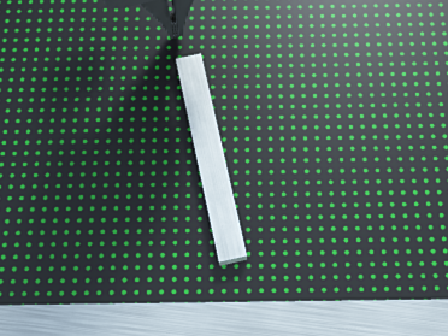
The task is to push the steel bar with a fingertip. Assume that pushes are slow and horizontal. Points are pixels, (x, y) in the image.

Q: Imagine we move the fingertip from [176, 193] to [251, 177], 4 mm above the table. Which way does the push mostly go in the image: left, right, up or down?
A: right

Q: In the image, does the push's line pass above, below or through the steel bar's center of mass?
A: Below it

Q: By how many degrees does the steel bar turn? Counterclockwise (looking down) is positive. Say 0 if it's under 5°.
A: 28
